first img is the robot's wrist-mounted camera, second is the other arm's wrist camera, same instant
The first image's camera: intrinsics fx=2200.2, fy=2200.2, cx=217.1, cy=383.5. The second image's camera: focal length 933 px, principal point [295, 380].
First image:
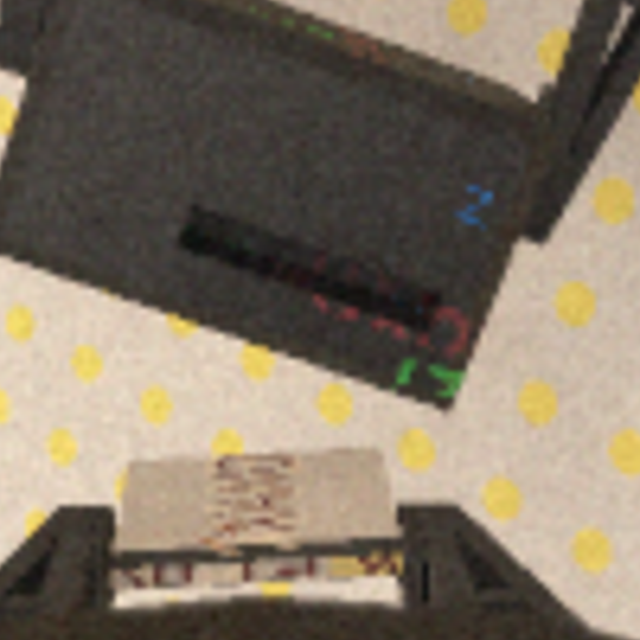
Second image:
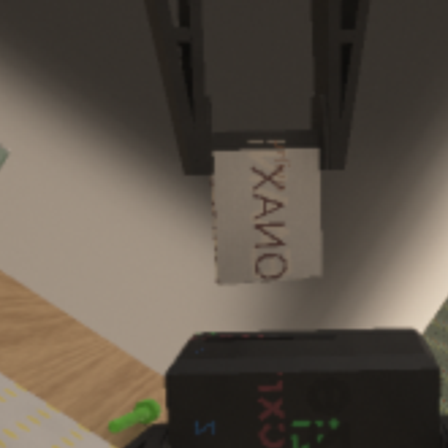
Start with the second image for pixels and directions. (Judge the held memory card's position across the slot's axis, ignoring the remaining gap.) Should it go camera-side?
Yes.
